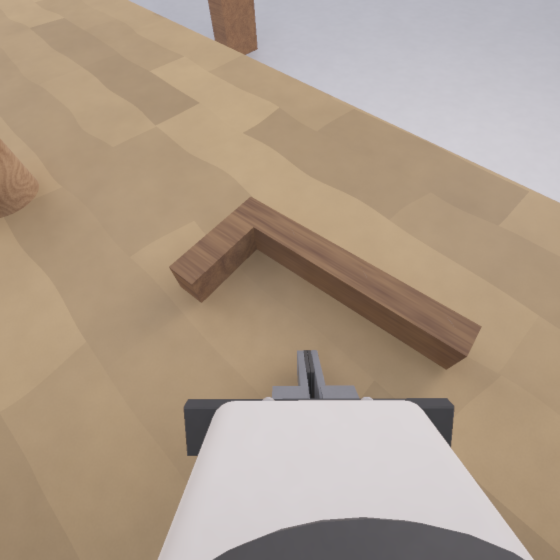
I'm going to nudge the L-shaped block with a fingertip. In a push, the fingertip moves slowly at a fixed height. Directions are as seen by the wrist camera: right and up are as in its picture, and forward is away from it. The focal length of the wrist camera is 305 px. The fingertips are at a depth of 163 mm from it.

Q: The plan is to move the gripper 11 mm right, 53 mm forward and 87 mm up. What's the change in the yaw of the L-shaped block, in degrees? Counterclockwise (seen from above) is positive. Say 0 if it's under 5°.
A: 35

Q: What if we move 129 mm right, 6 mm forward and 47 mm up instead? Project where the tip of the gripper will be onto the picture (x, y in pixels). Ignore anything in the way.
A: (539, 273)

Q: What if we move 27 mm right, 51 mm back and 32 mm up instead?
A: (392, 311)
